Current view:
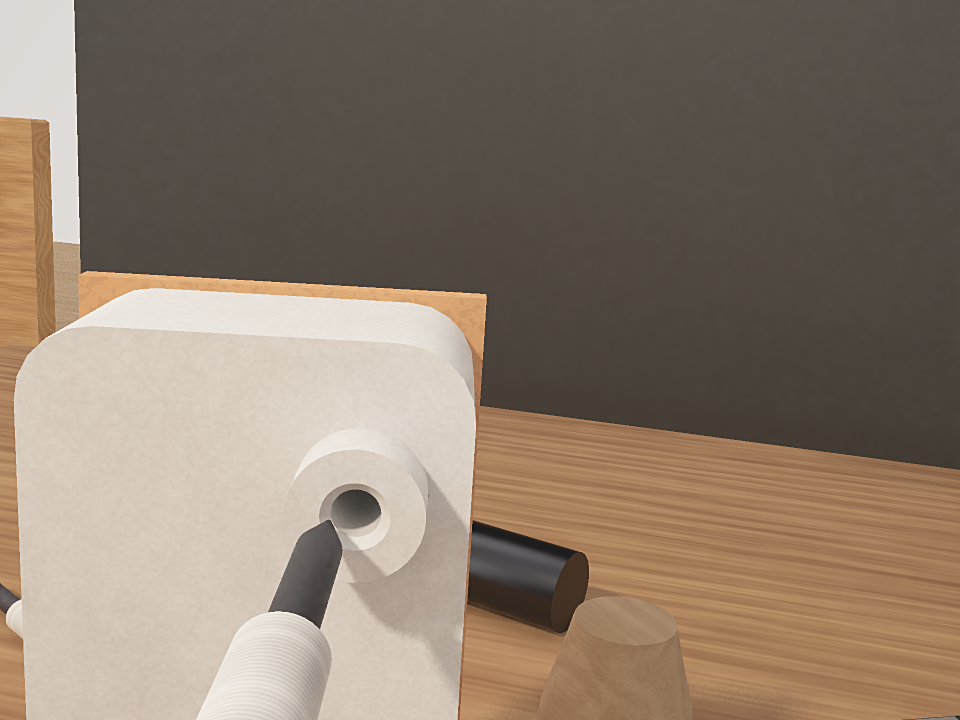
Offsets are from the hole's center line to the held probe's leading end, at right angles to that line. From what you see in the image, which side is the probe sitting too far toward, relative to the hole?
The left
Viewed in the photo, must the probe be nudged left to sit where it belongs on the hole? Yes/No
No
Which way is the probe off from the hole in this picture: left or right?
left
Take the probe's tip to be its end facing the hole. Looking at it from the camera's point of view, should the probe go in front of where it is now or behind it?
front
